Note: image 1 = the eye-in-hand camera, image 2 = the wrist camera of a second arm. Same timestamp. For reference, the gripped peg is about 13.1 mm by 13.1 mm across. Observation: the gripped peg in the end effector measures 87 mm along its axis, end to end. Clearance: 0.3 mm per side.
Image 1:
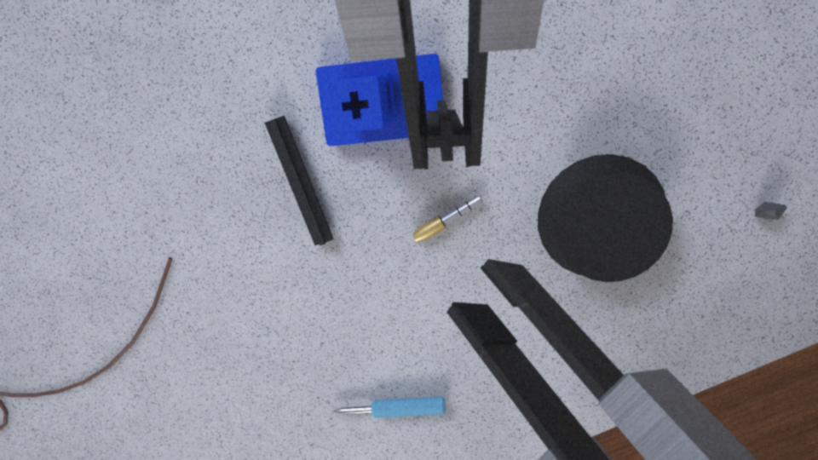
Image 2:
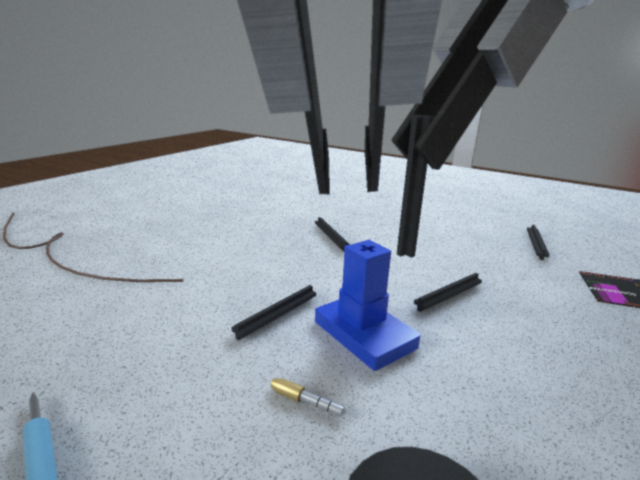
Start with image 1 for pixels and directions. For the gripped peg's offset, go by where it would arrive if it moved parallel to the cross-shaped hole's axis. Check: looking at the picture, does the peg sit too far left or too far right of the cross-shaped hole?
Too far right
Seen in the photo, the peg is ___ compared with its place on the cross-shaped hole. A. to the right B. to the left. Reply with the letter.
A
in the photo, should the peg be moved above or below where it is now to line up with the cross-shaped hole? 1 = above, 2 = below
1
